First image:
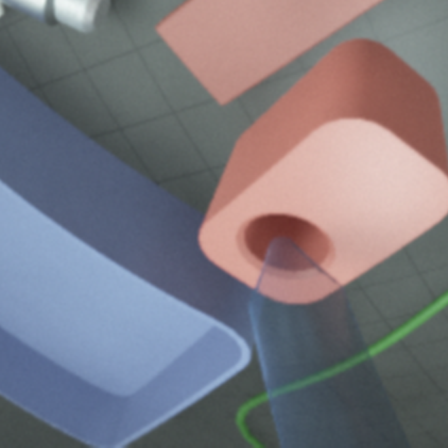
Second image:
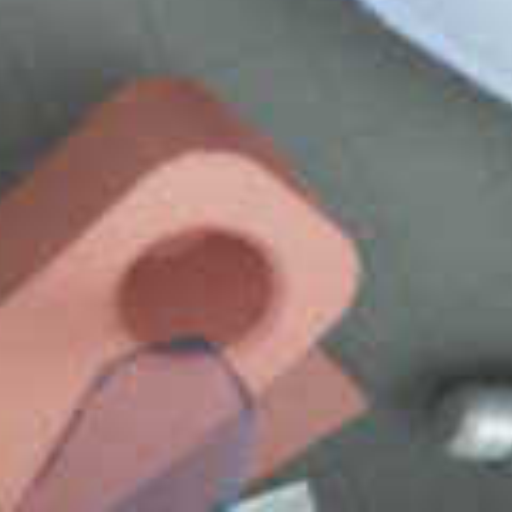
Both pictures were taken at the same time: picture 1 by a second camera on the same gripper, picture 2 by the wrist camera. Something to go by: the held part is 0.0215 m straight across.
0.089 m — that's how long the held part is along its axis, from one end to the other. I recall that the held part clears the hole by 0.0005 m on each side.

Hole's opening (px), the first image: (285, 248)
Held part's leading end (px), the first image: (281, 244)
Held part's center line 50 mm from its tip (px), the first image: (335, 420)
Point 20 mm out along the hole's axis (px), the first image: (272, 307)
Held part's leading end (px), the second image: (198, 349)
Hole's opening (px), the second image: (197, 300)
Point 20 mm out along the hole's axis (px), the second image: (223, 367)
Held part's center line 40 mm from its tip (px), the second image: (129, 504)
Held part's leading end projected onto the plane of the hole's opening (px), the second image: (193, 335)
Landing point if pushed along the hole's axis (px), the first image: (284, 232)

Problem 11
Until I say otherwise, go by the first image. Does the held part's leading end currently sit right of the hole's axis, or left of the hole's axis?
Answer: Left

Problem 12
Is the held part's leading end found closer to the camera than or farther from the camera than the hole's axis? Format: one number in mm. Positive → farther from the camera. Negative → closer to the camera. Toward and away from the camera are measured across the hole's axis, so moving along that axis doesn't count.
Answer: -6

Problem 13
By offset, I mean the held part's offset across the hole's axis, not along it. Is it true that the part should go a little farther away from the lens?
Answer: Yes

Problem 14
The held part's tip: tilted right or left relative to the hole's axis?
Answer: Left

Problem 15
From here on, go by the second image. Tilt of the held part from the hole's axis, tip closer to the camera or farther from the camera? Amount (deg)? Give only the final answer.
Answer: Farther, 8°

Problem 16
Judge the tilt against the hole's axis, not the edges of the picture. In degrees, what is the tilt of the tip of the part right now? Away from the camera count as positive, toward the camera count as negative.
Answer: +8°

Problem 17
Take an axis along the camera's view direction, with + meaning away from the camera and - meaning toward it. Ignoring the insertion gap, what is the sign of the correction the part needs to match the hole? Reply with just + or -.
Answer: -

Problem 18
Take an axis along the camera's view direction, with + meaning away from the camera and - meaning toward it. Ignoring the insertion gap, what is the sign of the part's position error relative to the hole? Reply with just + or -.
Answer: +
